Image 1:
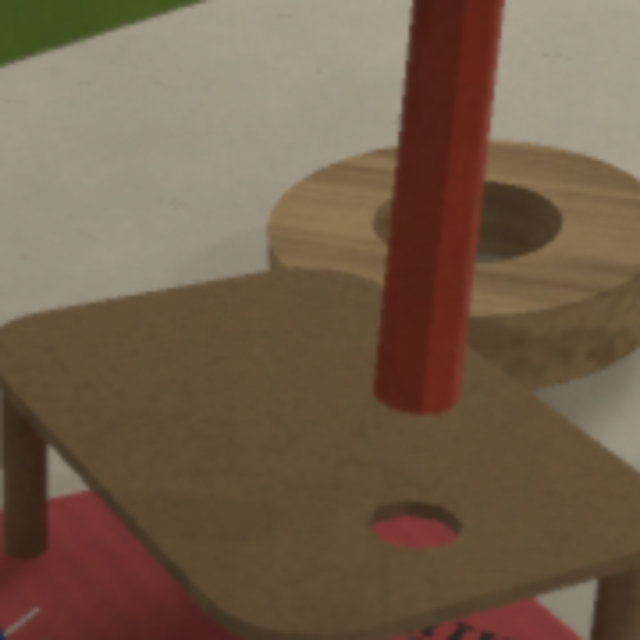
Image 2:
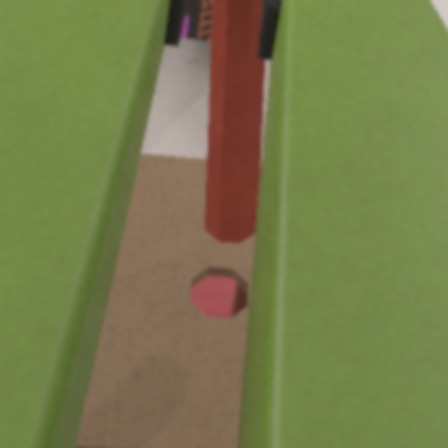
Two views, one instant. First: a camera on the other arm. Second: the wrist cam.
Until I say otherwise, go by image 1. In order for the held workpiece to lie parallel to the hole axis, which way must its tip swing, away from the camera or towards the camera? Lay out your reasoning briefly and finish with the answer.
Tip at x=415, y=401
30 mm back along its center line: x=451, y=64
If it were straight, that would be at x=444, y=75
The difference has a component of 14.9 px away from the camera
At about 3.85 px/mm, that's 14.9 / 3.85 = 3.9 mm
Its rear end leans asin(3.9 / 30) = 7° that way, so its tip points towards the camera
So: Away
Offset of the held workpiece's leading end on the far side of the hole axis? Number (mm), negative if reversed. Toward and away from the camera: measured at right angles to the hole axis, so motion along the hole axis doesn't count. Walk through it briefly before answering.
Image 1: tip at x=415, y=401, hole at x=415, y=524
Image 2: tip at x=231, y=226, hole at x=220, y=291
Let g be the gap along the axis, d the offset away from image 1's camera, and s the offset to the right in image 1
s ≈ -0.9 mm
In image 1 it looks 10.7 mm out along the axis: 0.86 g + 0.51 d = 10.7
In image 2 it looks 0.1 mm across the axis (right is positive): -0.88 d + 0.48 s = 0.1
Solving: g = 12.8 mm, d = -0.6 mm
So: -0.6
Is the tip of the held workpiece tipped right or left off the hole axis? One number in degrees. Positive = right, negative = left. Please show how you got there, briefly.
Tip at x=415, y=401
30 mm back along its center line: x=451, y=64
If it were straight, that would be at x=444, y=75
The difference has a component of 6.6 px right
At about 12.15 px/mm, that's 6.6 / 12.15 = 0.5 mm
Its rear end leans asin(0.5 / 30) = 1° that way, so its tip points left
So: -1
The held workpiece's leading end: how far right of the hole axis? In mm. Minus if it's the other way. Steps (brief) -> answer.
Tip at x=415, y=401, hole at x=415, y=524
Gap along the axis ≈ 12.7 mm
Pushed straight in, it lands at x=404, y=526
Its miss has a component of 10.4 px left
Scale that way ≈ 11.07 px/mm
Offset = 10.4 / 11.07 = 0.9 mm
So: -0.9
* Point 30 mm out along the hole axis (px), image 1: x=442, y=218
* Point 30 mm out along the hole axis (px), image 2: x=249, y=115
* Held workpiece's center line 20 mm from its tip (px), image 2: x=236, y=94
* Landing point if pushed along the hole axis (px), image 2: x=219, y=298
